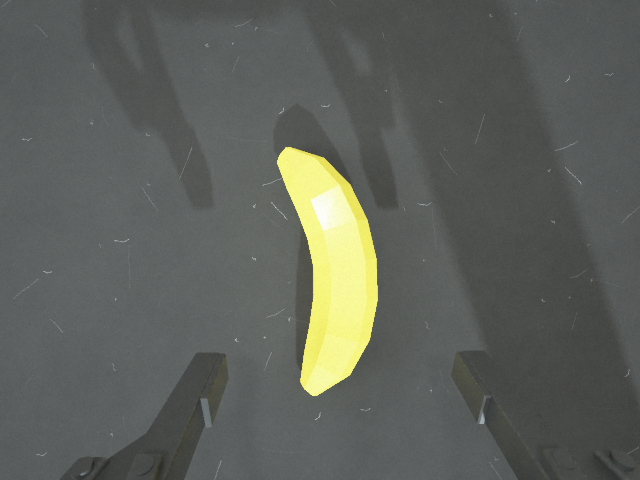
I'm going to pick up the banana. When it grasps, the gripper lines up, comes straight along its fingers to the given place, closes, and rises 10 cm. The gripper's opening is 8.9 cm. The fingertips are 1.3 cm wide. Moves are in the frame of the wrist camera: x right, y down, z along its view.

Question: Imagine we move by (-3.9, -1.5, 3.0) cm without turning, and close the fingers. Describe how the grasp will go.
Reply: A finger hits the banana on the way in.

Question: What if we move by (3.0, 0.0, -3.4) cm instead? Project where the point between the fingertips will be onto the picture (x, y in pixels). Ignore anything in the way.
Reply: (456, 414)
